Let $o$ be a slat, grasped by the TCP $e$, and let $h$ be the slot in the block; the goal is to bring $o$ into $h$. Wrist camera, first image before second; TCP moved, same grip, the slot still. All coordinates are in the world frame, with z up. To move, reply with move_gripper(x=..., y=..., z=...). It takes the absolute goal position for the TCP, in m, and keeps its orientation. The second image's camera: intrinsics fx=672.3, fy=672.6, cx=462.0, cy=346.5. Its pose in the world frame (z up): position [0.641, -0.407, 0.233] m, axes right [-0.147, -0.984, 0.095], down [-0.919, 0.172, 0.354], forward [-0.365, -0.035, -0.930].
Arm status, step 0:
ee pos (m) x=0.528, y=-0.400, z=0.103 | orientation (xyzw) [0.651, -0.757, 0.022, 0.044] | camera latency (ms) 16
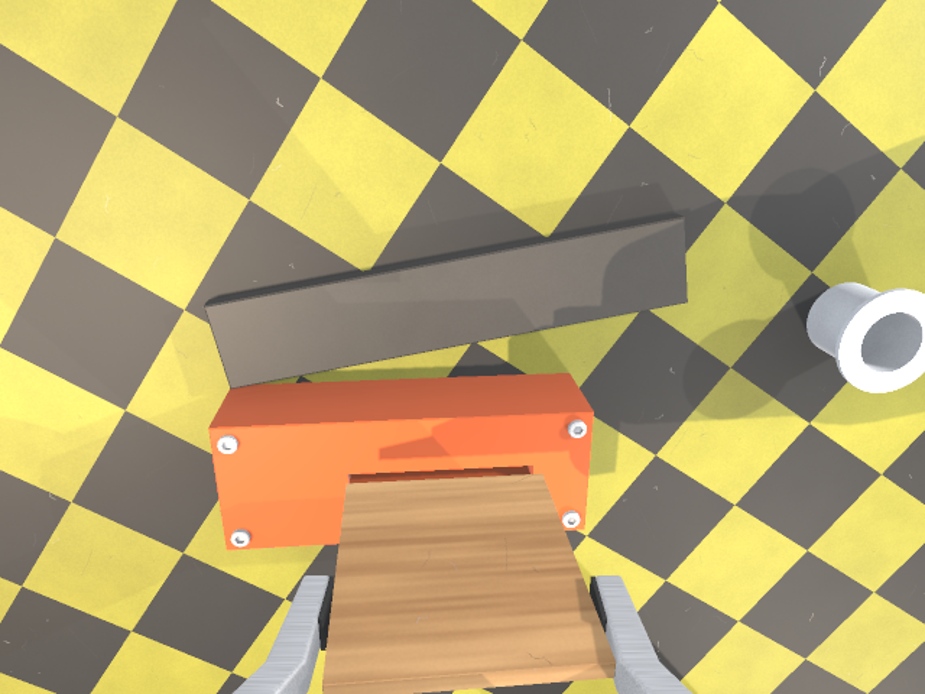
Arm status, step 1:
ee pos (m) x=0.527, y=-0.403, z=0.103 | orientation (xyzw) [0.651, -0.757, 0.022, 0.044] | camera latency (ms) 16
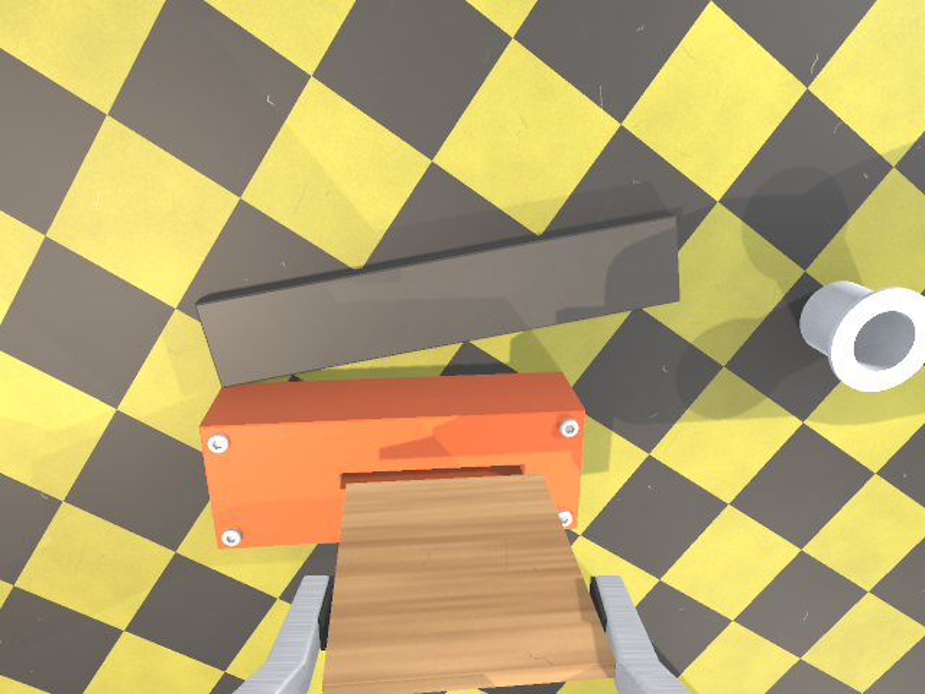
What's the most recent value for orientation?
[0.651, -0.757, 0.022, 0.044]
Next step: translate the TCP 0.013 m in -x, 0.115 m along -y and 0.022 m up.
move_gripper(x=0.514, y=-0.518, z=0.125)
